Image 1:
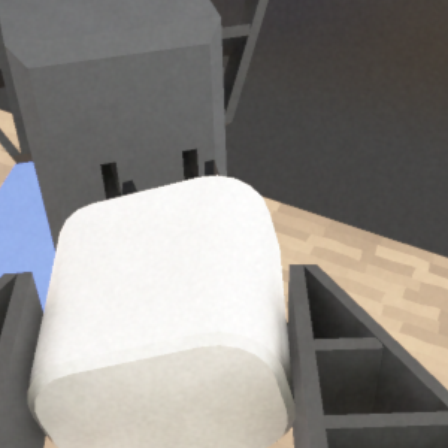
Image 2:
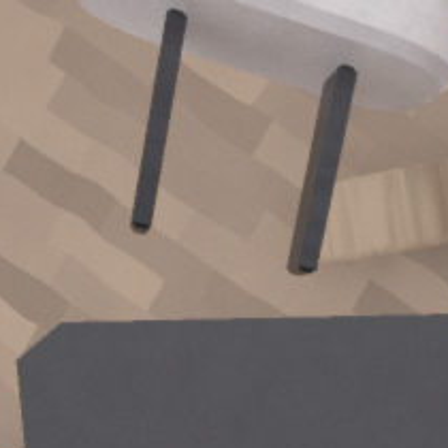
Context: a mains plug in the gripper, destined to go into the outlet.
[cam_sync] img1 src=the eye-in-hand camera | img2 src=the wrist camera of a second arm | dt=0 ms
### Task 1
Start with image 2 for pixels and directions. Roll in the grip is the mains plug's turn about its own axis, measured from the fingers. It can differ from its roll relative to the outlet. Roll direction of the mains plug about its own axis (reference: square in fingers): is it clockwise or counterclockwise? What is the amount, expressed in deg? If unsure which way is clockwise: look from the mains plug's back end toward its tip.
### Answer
counterclockwise, 14°

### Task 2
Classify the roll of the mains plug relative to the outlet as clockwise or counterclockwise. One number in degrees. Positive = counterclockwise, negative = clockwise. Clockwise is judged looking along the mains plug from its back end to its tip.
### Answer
14

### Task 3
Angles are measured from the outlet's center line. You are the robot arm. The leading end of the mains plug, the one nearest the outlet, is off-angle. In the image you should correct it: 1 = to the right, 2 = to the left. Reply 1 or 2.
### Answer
1

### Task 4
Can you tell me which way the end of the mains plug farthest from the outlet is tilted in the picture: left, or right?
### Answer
Right

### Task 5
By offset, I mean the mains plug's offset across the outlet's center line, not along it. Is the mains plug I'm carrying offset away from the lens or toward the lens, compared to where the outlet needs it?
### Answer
It's offset toward the lens.
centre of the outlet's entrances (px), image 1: (151, 177)
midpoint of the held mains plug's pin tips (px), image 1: (175, 187)
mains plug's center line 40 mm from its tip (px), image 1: (165, 381)
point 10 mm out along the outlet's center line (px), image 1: (165, 213)
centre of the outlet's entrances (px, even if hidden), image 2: (259, 331)
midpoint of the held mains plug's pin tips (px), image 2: (221, 253)
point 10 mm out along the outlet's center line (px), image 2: (253, 200)
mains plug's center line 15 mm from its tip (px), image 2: (259, 49)
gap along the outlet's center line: 6.0 mm
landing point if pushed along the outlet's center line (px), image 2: (226, 331)
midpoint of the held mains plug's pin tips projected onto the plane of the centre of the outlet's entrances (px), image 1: (166, 166)
